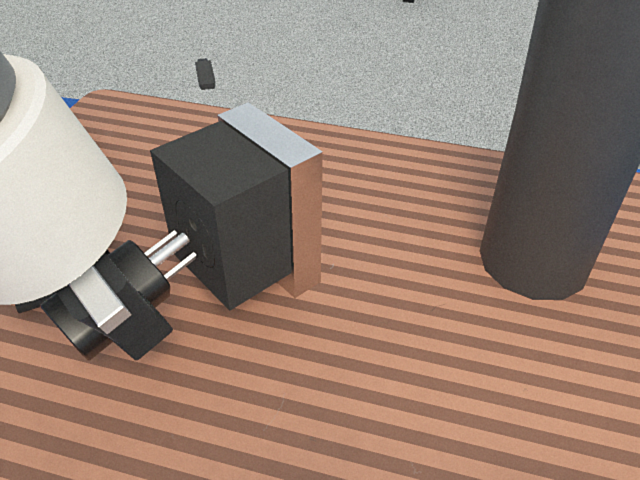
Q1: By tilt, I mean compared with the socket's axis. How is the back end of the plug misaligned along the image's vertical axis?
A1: Tilted down
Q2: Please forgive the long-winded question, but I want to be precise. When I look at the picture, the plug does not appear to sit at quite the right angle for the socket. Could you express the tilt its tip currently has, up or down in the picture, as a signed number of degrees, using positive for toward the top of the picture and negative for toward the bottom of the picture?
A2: +10°
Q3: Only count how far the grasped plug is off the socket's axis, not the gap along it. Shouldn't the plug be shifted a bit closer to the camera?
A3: Yes
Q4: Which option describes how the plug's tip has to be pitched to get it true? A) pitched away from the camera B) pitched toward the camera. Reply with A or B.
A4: A
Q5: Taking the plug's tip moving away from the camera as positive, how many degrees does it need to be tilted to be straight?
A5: 5°
